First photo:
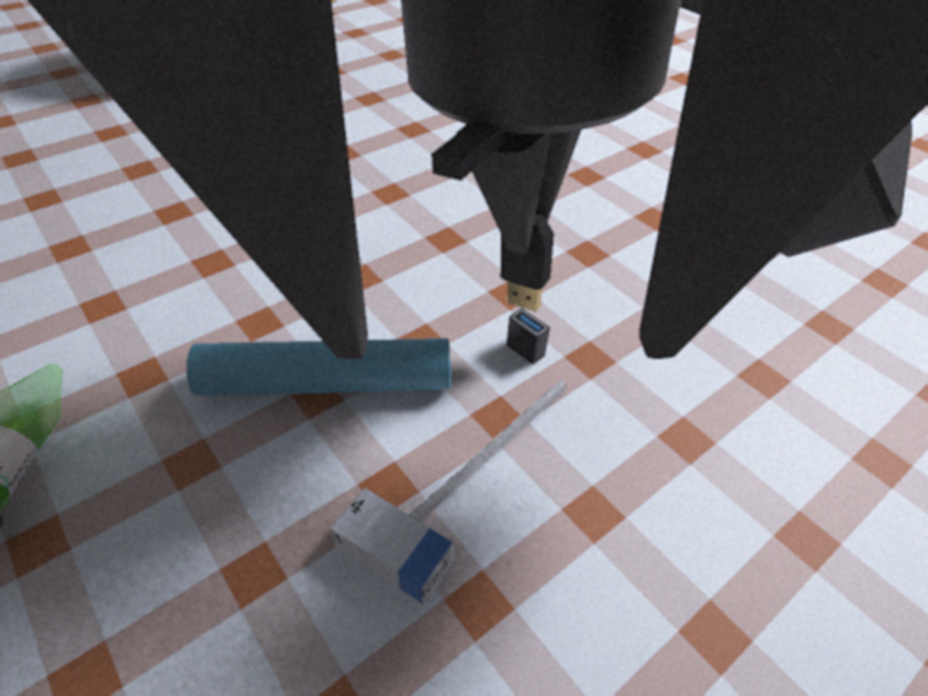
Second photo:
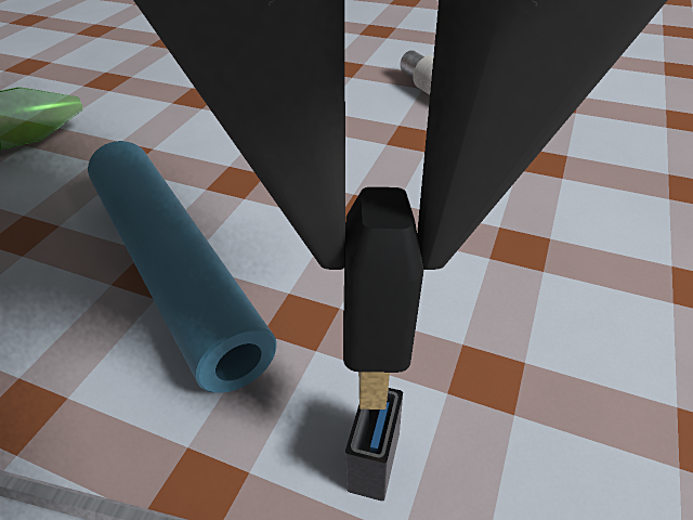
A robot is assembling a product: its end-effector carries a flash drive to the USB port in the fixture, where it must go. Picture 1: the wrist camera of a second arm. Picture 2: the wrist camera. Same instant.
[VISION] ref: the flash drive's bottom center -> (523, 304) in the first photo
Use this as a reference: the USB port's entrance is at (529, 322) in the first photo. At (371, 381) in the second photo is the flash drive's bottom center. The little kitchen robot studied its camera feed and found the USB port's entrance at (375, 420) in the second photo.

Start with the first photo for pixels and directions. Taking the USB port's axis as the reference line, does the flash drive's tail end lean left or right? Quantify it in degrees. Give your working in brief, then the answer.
Bottom at (523, 304)
20 mm back along its center line: (526, 259)
If it were straight, that would be at (529, 262)
The difference has a component of 3.9 px left
At about 2.9 px/mm, that's 3.9 / 2.9 = 1.3 mm
Its tail end leans asin(1.3 / 20) = 4° that way, so its bottom points right
Answer: Left, 4°
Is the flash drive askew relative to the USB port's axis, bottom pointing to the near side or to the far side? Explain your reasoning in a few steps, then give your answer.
If it were straight, the flash drive would be seen about 47° from end-on
It's seen about 52° from end-on
Its tail end leans 52 - 47 = 5° to the far side, so its bottom points to the near side
Answer: Near side
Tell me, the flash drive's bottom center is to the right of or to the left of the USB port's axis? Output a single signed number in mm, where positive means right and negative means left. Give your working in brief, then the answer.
Bottom at (523, 304), USB port at (529, 322)
Gap along the axis ≈ 8.2 mm
Pushed straight in, it lands at (521, 320)
Its miss has a component of 7.9 px left
Scale that way ≈ 2.66 px/mm
Offset = 7.9 / 2.66 = 3.0 mm
Answer: -3.0
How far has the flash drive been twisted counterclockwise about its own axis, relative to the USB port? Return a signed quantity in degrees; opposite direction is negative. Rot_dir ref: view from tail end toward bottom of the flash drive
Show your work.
Across its bottom, its midline runs from (509, 299) to (538, 309)
Matched to the USB port, that would run from (511, 297) to (536, 311)
So it's rolled about 16° counterclockwise
Answer: 16
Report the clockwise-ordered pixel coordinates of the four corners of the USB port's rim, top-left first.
(512, 316), (521, 310), (546, 327), (537, 334)
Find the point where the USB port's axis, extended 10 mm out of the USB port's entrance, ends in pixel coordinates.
(532, 302)
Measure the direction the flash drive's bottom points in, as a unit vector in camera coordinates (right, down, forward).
[0.03, 0.74, 0.67]
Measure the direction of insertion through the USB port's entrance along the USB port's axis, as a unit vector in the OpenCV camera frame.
[-0.03, 0.68, 0.73]
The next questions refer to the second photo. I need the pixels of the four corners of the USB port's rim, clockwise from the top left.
(370, 389), (395, 395), (381, 455), (353, 448)
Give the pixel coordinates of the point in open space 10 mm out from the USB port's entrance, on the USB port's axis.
(376, 390)
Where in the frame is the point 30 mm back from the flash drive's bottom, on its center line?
(382, 246)
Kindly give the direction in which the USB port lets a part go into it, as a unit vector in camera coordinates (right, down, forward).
[0.02, 0.73, 0.69]
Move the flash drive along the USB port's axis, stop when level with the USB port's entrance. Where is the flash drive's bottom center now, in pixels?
(371, 406)
